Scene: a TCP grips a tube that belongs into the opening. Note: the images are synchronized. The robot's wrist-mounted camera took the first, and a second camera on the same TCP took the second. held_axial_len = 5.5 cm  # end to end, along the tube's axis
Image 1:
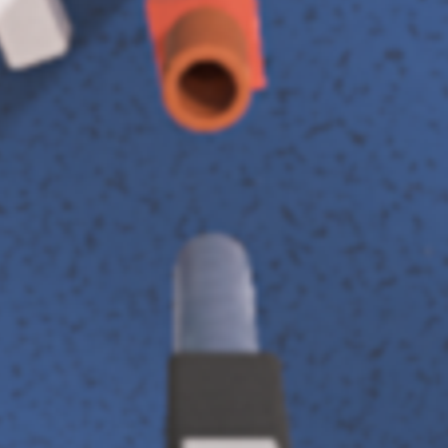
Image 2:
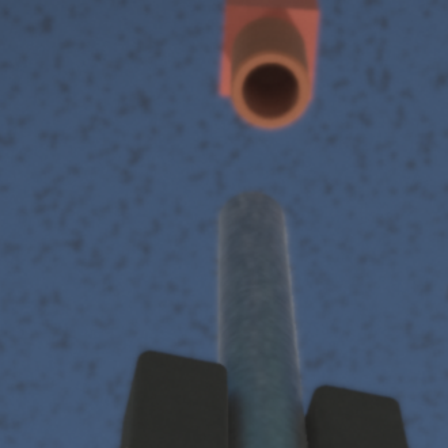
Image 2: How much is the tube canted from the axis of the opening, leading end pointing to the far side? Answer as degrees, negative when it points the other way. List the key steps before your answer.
Leading end at (251, 221)
30 mm back along its center line: (258, 370)
If it were straight, that would be at (252, 363)
The difference has a component of 6.5 px to the far side
At about 9.8 px/mm, that's 6.5 / 9.8 = 0.7 mm
Its back end leans asin(0.7 / 30) = 1° that way, so its leading end points to the near side
So: -1
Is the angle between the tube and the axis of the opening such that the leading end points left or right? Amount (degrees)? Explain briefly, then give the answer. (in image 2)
Leading end at (251, 221)
30 mm back along its center line: (258, 370)
If it were straight, that would be at (252, 363)
The difference has a component of 6.2 px right
At about 11.39 px/mm, that's 6.2 / 11.39 = 0.5 mm
Its back end leans asin(0.5 / 30) = 1° that way, so its leading end points left
So: left, 1°
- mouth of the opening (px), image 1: (206, 90)
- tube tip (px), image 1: (211, 267)
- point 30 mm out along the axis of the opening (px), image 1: (206, 190)
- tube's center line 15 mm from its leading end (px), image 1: (215, 339)
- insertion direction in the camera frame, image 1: [0.02, -0.52, 0.85]
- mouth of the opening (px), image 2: (270, 90)
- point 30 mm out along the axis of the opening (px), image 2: (274, 176)
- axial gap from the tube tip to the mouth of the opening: 42.9 mm
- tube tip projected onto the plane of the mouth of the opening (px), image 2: (251, 90)
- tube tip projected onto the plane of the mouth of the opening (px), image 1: (210, 110)
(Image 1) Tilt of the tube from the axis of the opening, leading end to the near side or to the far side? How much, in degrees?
far side, 1°
